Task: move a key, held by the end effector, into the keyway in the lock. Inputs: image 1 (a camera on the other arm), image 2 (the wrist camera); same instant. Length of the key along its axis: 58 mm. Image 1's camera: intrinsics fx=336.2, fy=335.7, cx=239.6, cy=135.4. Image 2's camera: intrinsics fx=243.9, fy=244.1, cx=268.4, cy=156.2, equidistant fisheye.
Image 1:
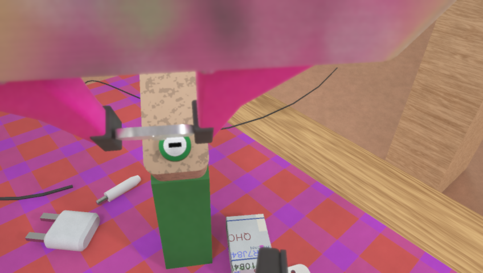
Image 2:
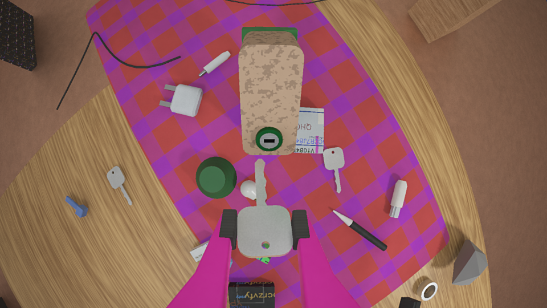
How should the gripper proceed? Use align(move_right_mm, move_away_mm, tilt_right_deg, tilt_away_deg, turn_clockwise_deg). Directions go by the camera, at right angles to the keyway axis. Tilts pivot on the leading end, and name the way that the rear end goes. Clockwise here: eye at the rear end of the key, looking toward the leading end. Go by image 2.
align(5.9, 0.2, -3, -11, 0)
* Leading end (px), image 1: (160, 138)
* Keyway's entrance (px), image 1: (175, 145)
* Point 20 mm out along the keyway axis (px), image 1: (172, 136)
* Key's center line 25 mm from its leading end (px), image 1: (158, 135)
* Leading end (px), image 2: (260, 159)
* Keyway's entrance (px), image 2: (269, 140)
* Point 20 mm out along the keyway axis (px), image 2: (270, 161)
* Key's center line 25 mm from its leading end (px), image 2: (262, 196)
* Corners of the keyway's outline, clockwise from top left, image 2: (263, 139), (274, 139), (274, 142), (263, 142)
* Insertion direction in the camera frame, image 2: [-0.02, -0.65, 0.76]
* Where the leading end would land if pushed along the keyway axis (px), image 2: (260, 140)
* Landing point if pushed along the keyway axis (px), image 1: (164, 145)
